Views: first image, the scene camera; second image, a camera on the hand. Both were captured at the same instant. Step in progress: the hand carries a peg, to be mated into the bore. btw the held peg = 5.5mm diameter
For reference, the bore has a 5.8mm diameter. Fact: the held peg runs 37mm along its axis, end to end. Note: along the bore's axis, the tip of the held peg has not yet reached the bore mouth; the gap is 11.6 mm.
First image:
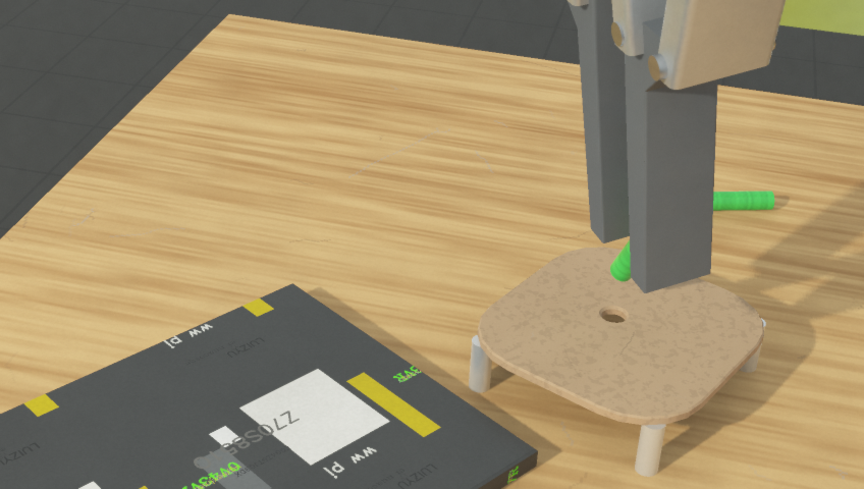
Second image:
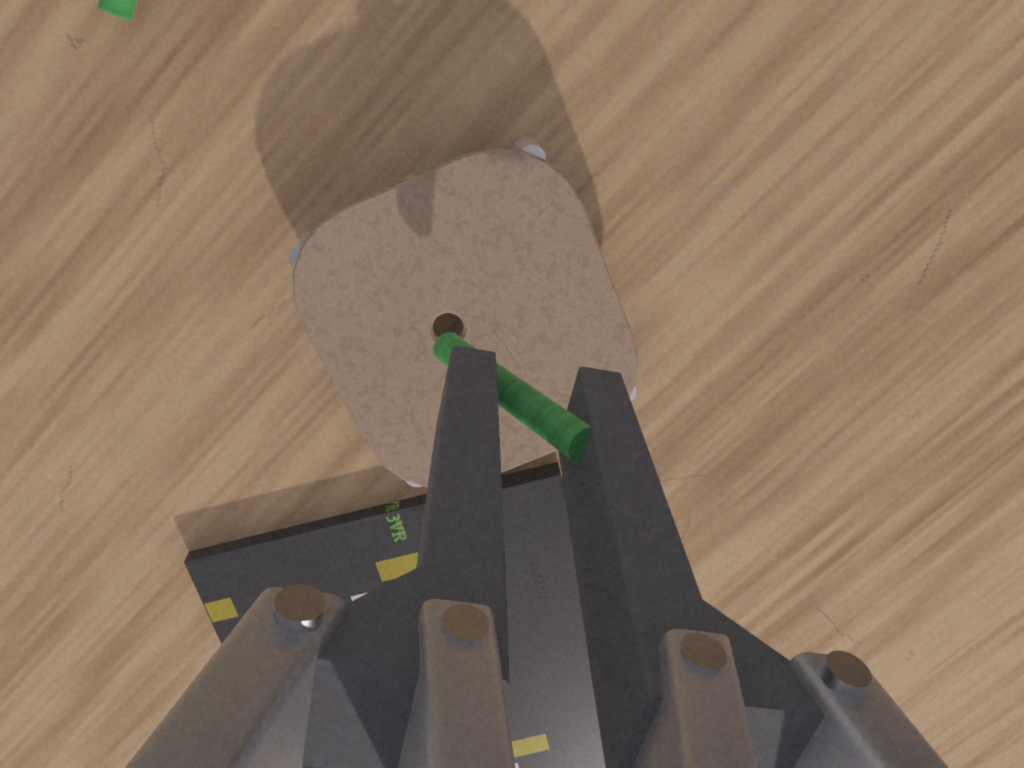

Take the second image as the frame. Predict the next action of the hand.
Swing the peg's rear end 31.0° left and 5.9° to the near side, pivoting on its tip. Move the peg 0.6 mm to the far side. Then slide it straight in.
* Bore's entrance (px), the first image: [614, 314]
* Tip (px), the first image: [621, 270]
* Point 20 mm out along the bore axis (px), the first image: [624, 240]
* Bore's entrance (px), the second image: [448, 328]
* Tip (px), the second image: [446, 347]
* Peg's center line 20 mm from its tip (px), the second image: [513, 394]
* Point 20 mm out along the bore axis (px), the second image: [448, 367]
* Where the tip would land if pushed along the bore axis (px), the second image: [446, 325]
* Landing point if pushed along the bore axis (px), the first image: [615, 312]
